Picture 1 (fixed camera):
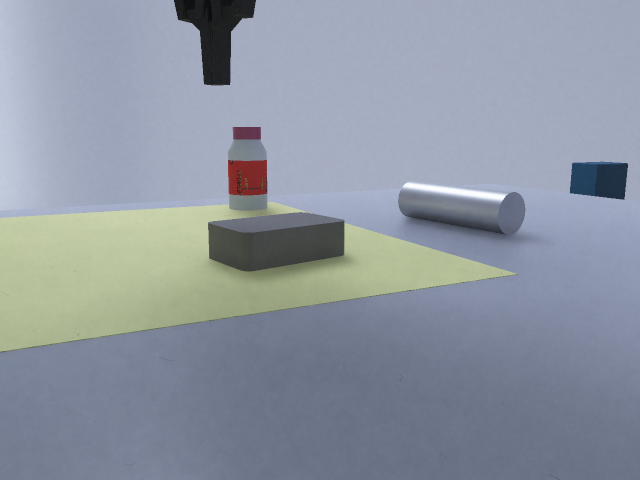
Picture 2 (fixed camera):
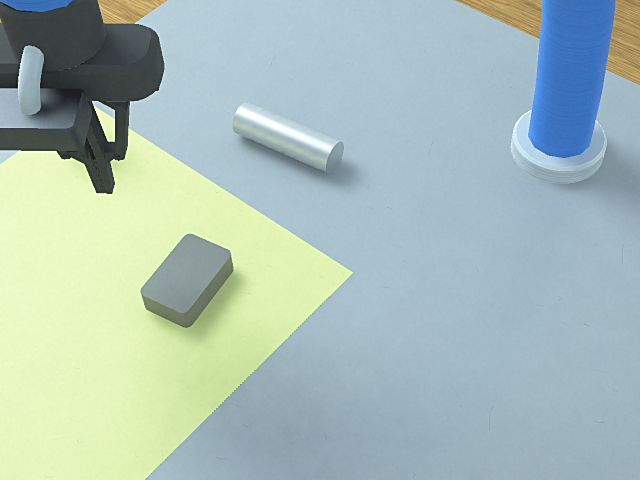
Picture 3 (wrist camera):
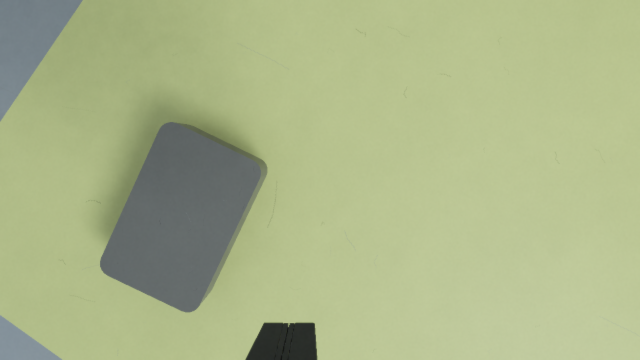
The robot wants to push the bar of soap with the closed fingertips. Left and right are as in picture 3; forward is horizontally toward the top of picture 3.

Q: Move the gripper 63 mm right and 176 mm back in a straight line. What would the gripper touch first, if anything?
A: Nothing
